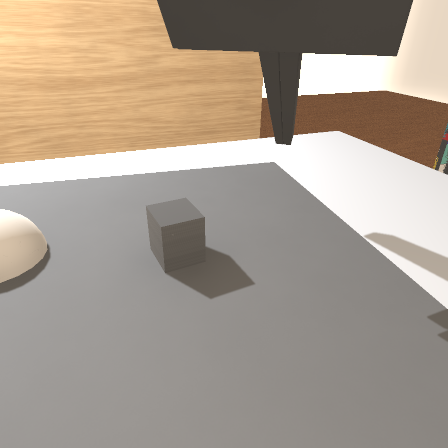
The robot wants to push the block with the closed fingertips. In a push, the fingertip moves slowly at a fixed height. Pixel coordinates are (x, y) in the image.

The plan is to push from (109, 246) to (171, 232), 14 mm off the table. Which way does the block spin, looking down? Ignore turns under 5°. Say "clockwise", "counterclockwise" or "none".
clockwise
